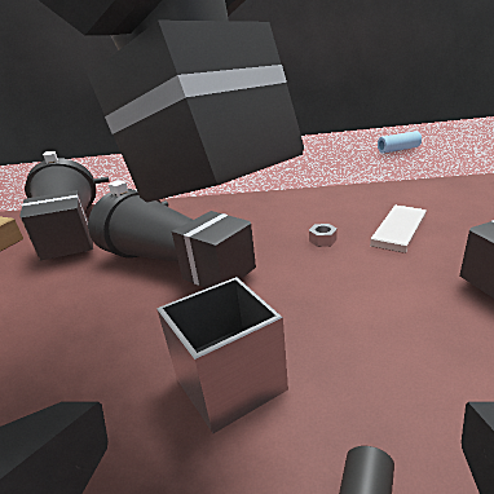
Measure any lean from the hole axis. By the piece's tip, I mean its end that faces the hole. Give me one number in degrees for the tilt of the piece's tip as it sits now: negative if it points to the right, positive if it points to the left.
-11°
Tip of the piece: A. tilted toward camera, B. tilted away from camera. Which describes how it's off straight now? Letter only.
A
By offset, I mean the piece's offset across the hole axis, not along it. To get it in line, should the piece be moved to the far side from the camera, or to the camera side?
To the far side from the camera, 18.1 mm.
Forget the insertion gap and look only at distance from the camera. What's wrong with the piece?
Too close to the camera.
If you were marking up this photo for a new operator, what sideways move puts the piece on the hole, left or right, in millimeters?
Left, 6.4 mm
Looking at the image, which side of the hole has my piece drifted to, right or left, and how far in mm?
Right, 6.4 mm
